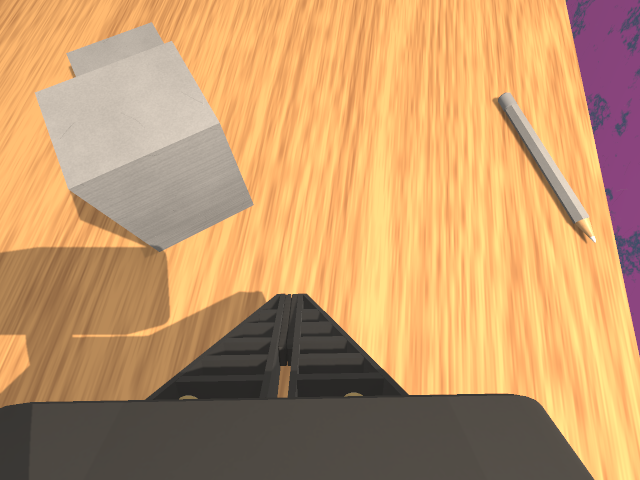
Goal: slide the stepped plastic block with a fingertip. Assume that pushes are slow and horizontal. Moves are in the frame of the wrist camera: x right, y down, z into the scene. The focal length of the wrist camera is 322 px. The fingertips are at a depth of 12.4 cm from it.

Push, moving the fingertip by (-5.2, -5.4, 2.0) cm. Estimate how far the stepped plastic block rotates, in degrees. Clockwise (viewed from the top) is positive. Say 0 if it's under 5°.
0
